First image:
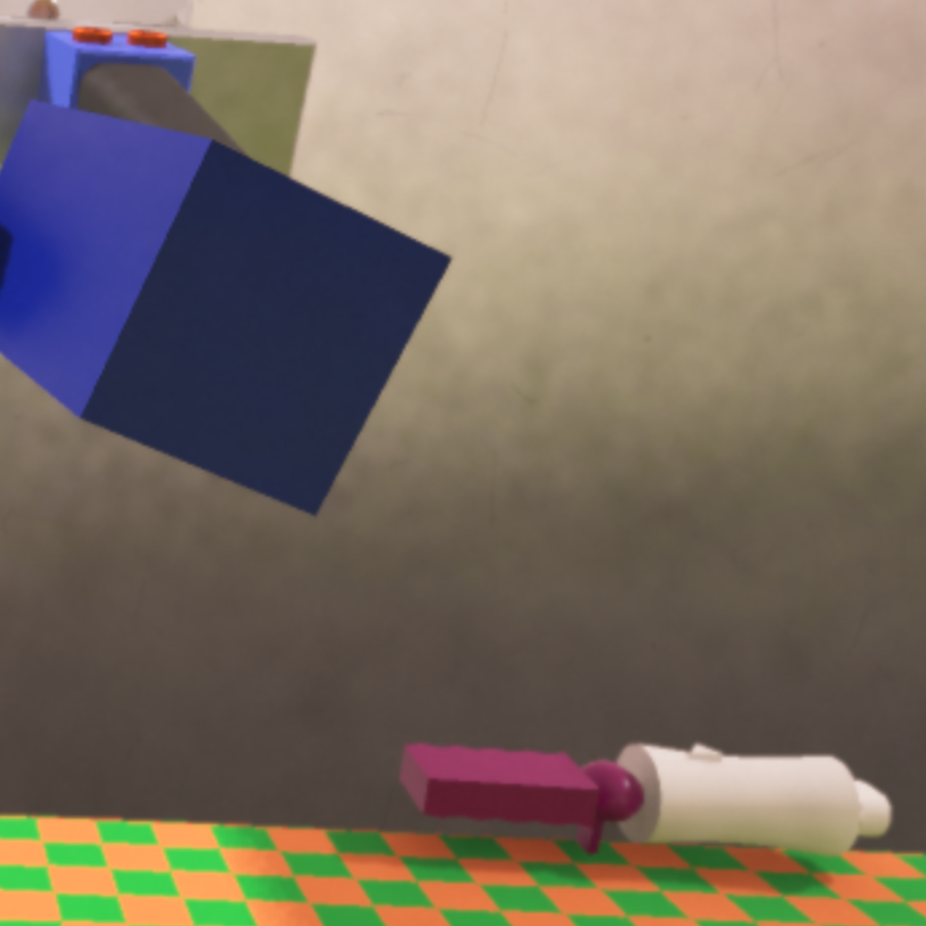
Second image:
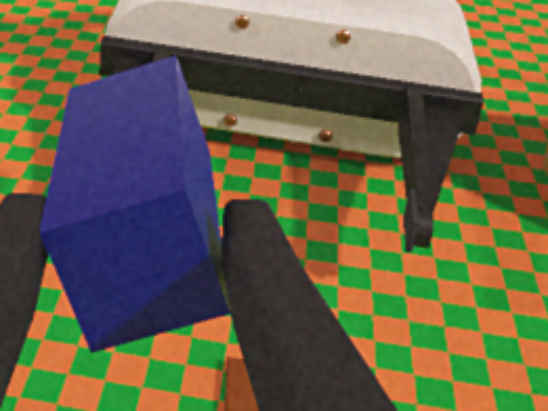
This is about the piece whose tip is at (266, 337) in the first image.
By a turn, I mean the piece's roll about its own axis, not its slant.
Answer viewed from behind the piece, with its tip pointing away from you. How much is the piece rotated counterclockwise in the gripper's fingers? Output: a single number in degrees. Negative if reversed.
+20
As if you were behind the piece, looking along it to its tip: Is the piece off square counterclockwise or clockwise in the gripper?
Counterclockwise
